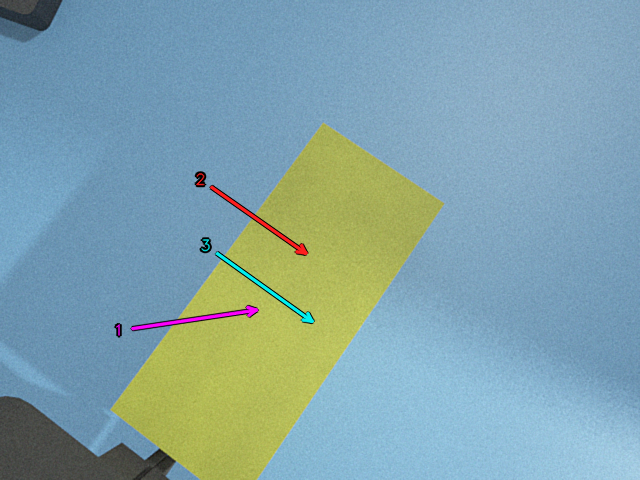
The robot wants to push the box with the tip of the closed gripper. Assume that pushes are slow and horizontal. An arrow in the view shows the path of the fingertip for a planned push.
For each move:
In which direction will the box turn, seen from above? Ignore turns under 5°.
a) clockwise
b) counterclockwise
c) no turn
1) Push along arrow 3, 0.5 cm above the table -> c
